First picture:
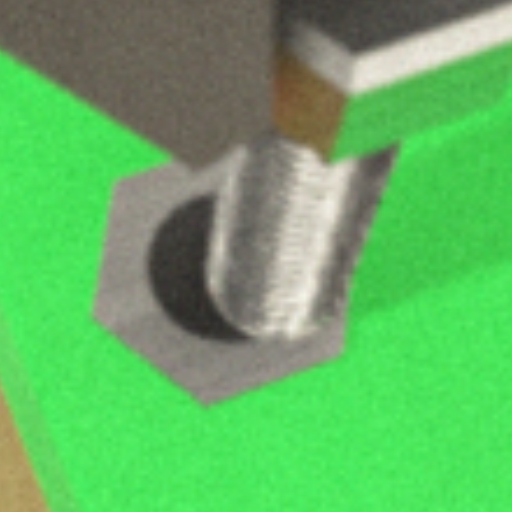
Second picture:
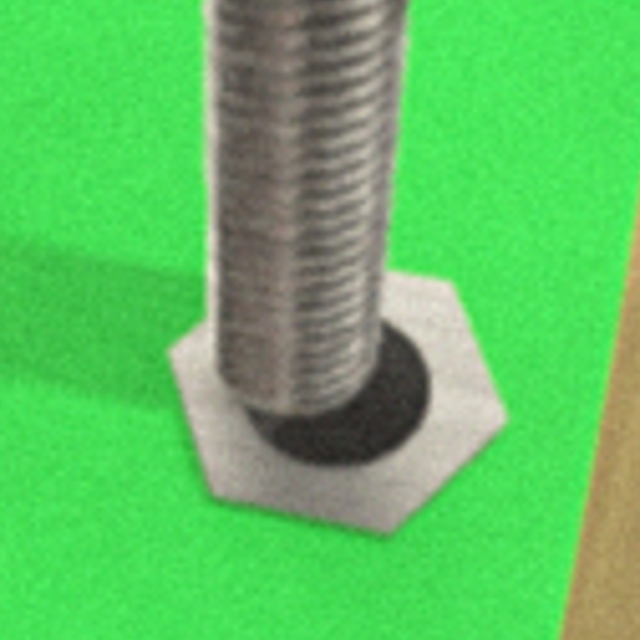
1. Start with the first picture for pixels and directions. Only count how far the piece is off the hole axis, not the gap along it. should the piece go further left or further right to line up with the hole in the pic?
further left
